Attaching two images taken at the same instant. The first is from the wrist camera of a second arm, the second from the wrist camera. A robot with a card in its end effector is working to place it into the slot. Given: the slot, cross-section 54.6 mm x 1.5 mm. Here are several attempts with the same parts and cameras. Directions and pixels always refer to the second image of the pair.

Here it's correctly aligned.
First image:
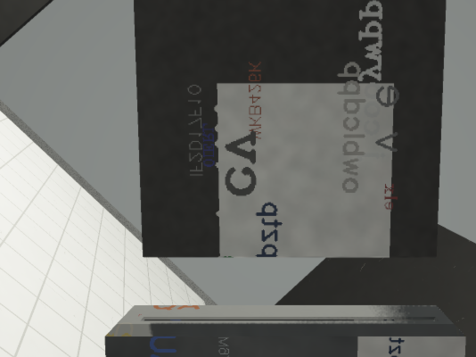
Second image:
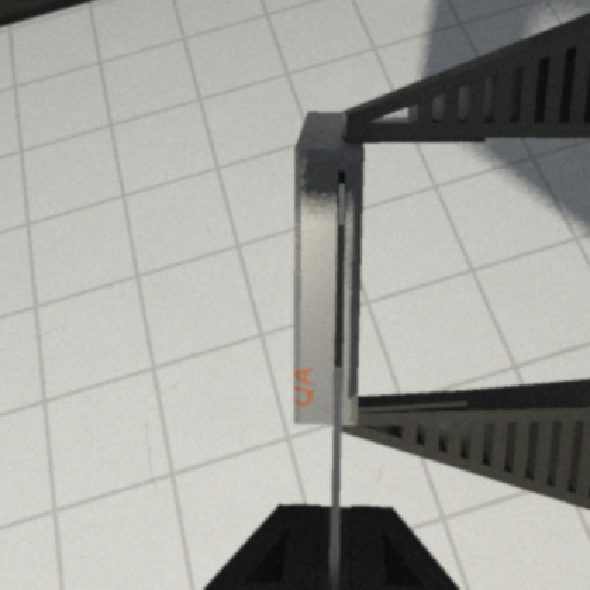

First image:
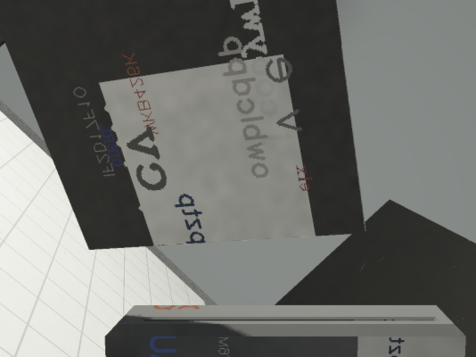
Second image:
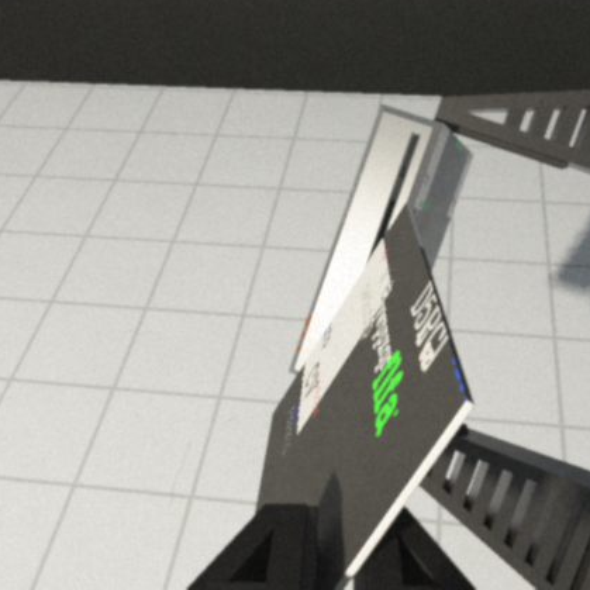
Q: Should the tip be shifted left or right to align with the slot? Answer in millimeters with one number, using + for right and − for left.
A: +4.4

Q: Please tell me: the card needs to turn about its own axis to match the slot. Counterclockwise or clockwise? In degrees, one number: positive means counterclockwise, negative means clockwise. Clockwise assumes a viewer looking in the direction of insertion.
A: +13
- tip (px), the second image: (338, 312)
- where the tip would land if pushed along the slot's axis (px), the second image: (355, 307)
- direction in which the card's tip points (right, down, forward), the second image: [0.02, -0.29, 0.96]

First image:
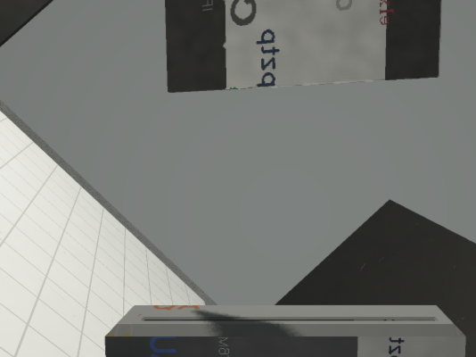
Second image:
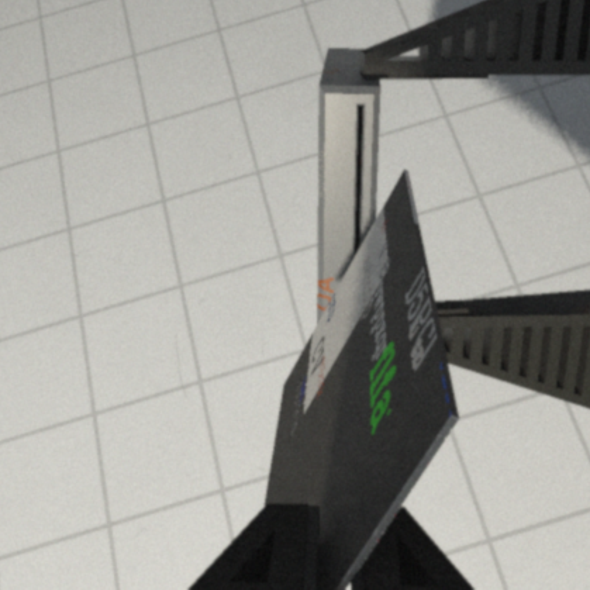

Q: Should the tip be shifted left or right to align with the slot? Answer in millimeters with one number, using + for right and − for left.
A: +3.2

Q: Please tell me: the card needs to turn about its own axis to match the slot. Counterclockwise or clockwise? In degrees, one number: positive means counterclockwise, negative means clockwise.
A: +26
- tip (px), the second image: (342, 283)
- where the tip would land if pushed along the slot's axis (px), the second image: (345, 214)
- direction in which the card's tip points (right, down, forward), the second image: [0.03, -0.37, 0.93]
